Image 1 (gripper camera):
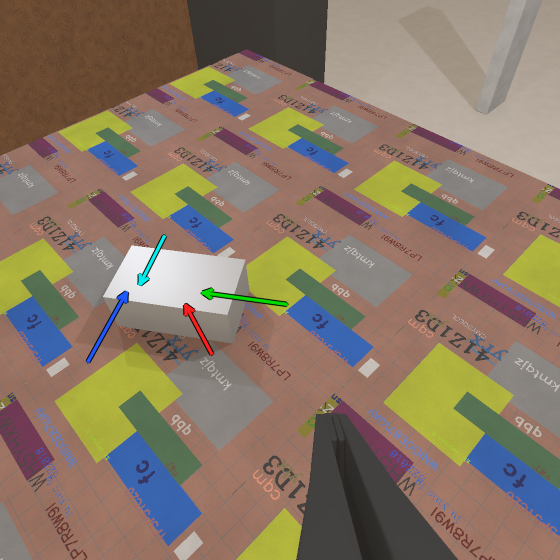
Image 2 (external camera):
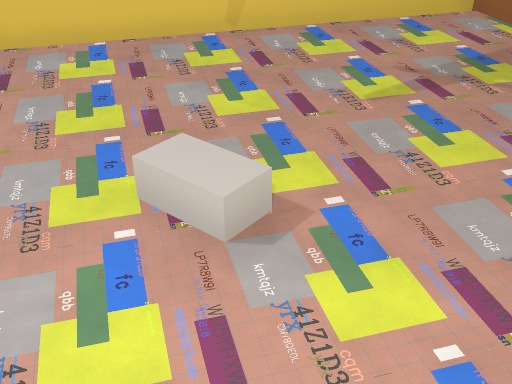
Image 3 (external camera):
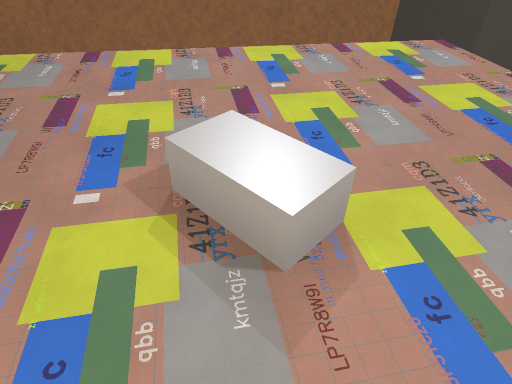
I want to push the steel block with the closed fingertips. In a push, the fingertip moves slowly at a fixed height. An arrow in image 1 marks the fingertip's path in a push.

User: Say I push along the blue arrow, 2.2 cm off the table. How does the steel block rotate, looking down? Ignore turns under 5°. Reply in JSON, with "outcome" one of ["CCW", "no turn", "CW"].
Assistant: {"outcome": "CW"}
